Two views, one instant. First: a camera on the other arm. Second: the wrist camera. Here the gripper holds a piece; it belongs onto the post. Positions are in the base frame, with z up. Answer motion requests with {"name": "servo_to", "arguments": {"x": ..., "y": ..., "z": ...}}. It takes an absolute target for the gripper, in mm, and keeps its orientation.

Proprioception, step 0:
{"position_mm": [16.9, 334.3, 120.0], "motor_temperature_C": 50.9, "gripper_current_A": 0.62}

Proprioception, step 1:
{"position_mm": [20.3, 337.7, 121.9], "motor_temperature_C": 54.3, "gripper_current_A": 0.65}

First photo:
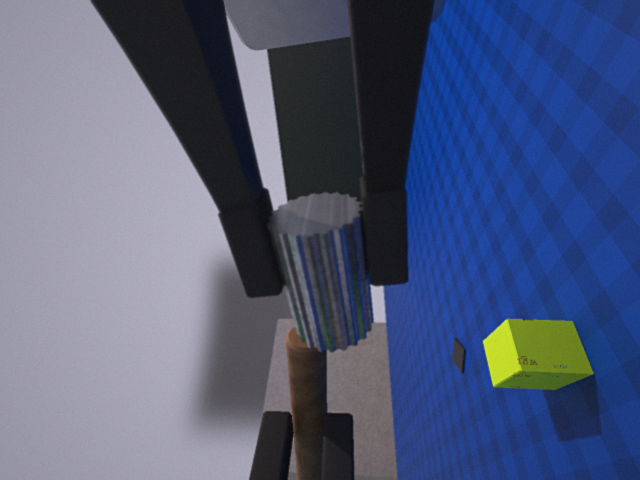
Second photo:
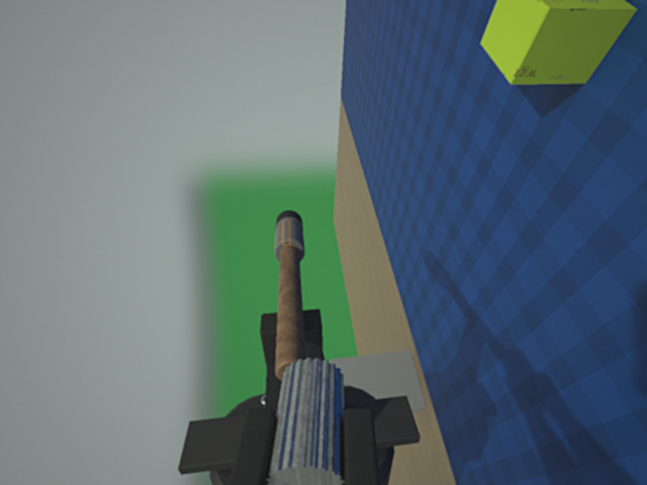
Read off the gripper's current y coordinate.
337.7
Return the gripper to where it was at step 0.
{"name": "servo_to", "arguments": {"x": 16.9, "y": 334.3, "z": 120.0}}
